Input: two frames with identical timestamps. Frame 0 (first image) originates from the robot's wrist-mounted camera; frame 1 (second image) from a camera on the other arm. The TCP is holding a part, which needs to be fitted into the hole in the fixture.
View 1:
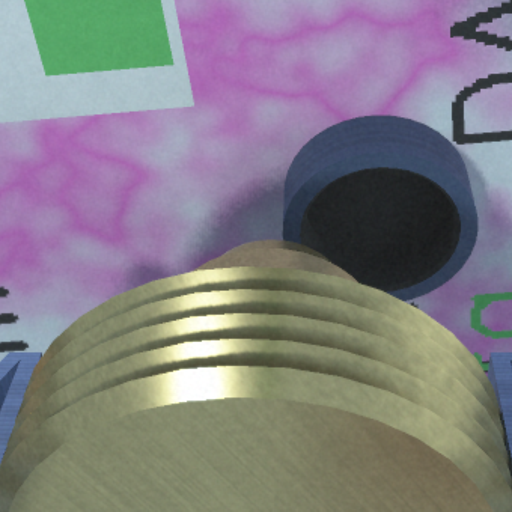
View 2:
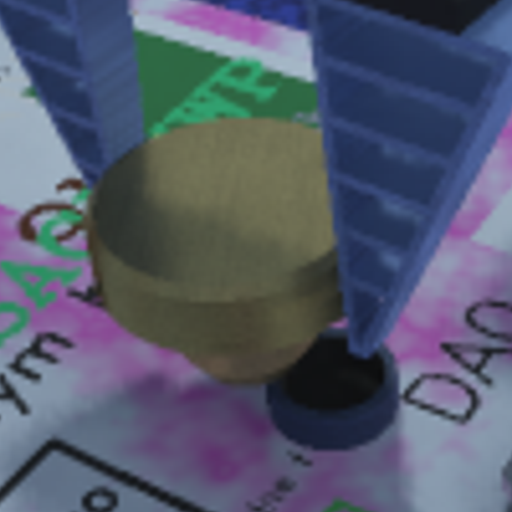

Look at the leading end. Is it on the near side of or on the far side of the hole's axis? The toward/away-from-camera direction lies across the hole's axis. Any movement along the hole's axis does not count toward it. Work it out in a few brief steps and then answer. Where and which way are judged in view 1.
View 1: leading end at (274, 294), hole at (380, 232)
View 2: leading end at (249, 353), hole at (331, 372)
Let g be the gap along the axis, d the offset away from view 1's camera, and s the offset to the right in view 1
s ≈ -13.9 mm
In view 1 it looks 6.6 mm out along the axis: 0.64 g + 0.76 d + 0.07 s = 6.6
In view 2 it looks 4.5 mm out along the axis: 0.71 g - 0.56 d - 0.43 s = 4.5
Solving: g = 3.5 mm, d = 7.0 mm
Final answer: far side
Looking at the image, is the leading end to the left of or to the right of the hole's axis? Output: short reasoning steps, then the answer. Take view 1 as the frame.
Leading end at (274, 294), hole at (380, 232)
Gap along the axis ≈ 3.4 mm
Pushed straight in, it lands at (274, 276)
Its miss has a component of 106.5 px left
Scale that way ≈ 7.69 px/mm
Offset = 106.5 / 7.69 = 13.8 mm
Final answer: left
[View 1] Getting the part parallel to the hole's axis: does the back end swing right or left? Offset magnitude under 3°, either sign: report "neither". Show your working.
Leading end at (274, 294)
30 mm back along its center line: (259, 497)
If it were straight, that would be at (265, 497)
The difference has a component of 6.0 px left
At about 9.73 px/mm, that's 6.0 / 9.73 = 0.6 mm
Its back end leans asin(0.6 / 30) = 1° that way, so its leading end points right
Final answer: neither
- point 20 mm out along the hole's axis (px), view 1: (391, 348)
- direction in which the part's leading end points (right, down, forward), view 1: [0.00, -0.54, 0.84]
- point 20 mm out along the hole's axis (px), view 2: (326, 293)
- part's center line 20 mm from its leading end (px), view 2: (238, 272)
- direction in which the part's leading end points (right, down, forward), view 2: [0.07, 0.82, 0.56]
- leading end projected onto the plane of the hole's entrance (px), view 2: (250, 366)
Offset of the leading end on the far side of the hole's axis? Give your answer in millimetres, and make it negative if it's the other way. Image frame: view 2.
3.6
